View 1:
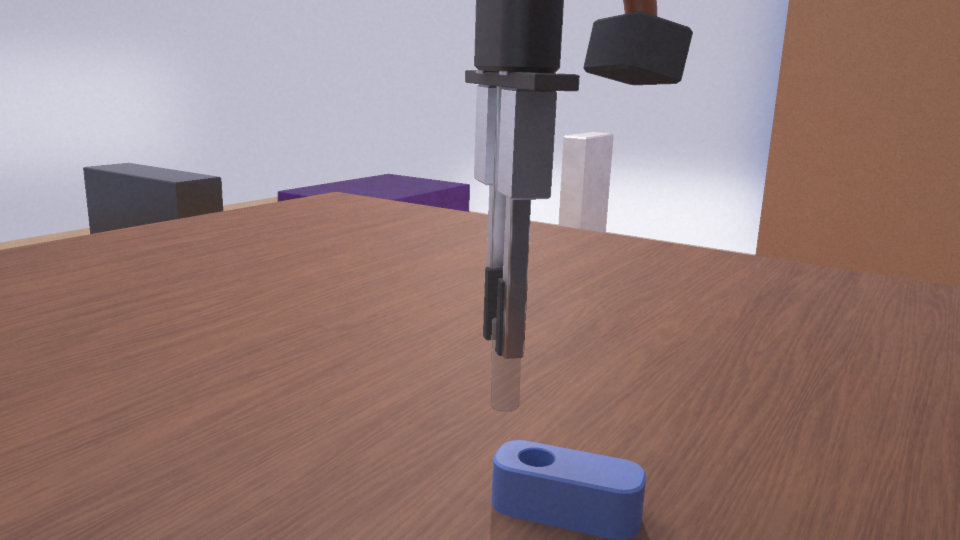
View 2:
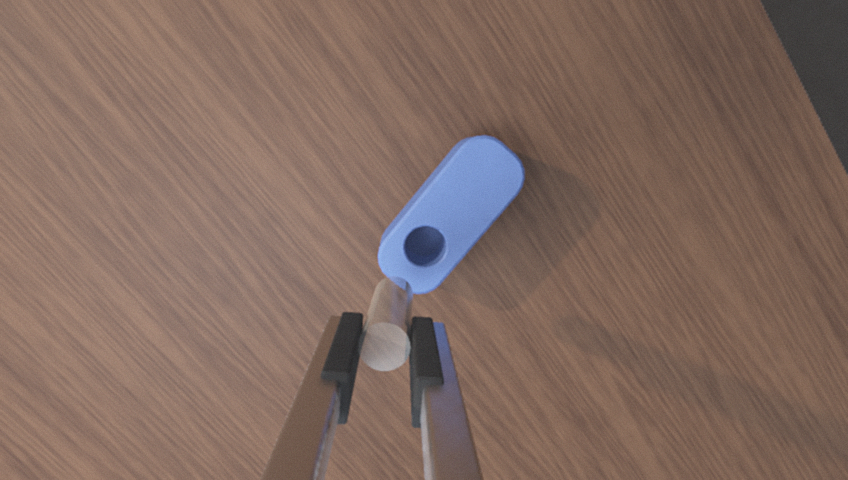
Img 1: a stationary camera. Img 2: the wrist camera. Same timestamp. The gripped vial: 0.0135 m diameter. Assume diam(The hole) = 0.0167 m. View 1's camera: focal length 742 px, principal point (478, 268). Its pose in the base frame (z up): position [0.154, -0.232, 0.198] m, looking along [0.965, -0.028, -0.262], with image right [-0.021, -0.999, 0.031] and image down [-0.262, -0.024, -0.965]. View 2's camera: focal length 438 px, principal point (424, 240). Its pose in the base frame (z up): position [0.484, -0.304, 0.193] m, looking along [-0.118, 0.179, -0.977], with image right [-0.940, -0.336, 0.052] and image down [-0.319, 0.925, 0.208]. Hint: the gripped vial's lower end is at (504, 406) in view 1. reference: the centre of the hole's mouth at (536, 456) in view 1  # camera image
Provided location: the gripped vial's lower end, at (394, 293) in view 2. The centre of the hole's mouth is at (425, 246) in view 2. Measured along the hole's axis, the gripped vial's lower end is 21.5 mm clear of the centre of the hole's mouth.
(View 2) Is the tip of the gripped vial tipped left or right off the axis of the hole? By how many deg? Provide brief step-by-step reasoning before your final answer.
Tip at (394, 293)
30 mm back along its center line: (387, 328)
If it were straight, that would be at (392, 328)
The difference has a component of 4.9 px left
At about 3.52 px/mm, that's 4.9 / 3.52 = 1.4 mm
Its back end leans asin(1.4 / 30) = 3° that way, so its tip points right
Answer: 3° right
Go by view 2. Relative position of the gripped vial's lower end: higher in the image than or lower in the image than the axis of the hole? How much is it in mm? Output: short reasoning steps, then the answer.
Tip at (394, 293), hole at (425, 246)
Gap along the axis ≈ 21.5 mm
Pushed straight in, it lands at (394, 276)
Its miss has a component of 28.8 px down in the image
Scale that way ≈ 2.43 px/mm
Offset = 28.8 / 2.43 = 11.9 mm
Answer: 11.9 mm lower
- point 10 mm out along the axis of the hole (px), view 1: (537, 437)
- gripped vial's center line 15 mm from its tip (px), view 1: (505, 376)
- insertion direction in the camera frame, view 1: [-0.03, 0.96, 0.26]
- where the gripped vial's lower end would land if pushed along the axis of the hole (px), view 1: (503, 448)
